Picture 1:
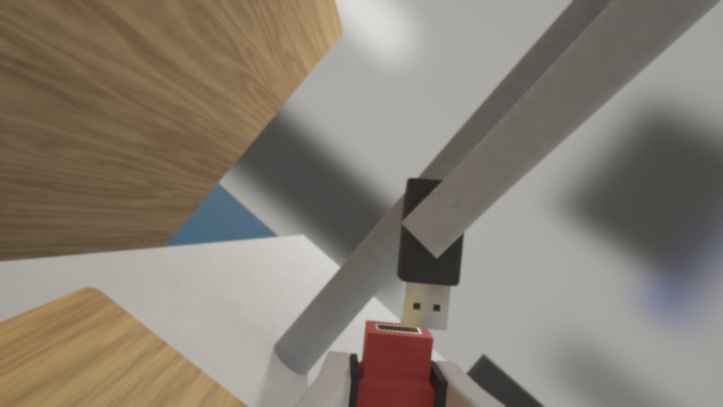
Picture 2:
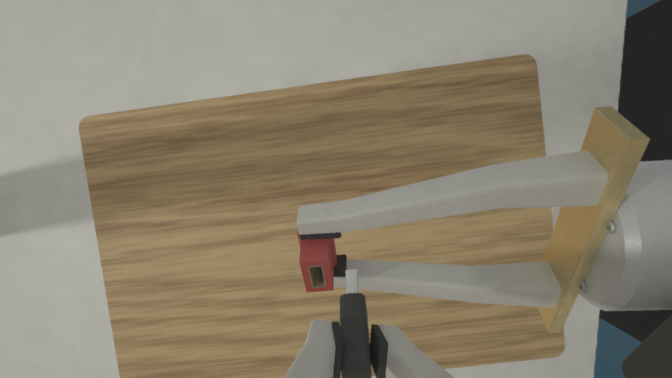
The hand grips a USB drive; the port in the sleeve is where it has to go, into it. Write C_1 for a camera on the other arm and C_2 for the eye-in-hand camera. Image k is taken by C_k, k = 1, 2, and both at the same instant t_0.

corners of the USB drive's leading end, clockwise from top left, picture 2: (345, 269), (357, 268), (359, 288), (348, 289)

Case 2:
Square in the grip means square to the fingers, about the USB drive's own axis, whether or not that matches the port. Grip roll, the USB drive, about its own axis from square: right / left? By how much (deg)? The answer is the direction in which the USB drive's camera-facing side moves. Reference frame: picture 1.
right, 14°
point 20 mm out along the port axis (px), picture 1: (404, 263)

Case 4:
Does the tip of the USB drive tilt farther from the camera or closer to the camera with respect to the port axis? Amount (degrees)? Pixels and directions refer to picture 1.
closer, 1°

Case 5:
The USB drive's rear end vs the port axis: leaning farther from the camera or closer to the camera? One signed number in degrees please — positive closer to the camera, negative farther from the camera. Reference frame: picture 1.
-1
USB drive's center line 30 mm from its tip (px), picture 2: (355, 352)
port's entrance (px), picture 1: (398, 328)
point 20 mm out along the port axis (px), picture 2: (316, 320)
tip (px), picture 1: (422, 326)
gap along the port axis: 5.9 mm
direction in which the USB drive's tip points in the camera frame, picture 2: [0.01, -0.62, 0.79]
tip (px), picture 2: (352, 279)
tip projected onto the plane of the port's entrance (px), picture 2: (351, 267)

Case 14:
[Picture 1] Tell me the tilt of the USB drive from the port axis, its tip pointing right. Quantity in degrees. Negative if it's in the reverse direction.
0
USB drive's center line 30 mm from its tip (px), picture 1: (433, 214)

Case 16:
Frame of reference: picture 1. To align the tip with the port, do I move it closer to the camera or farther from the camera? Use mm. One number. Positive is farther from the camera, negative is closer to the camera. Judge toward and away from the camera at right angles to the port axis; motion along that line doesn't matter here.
13.6

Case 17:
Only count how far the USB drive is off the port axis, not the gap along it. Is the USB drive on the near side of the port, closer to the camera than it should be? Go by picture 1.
Yes

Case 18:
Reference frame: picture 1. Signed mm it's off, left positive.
-6.8 mm

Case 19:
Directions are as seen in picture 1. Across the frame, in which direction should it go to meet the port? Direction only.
left
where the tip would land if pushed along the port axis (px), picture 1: (420, 348)
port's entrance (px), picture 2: (317, 276)
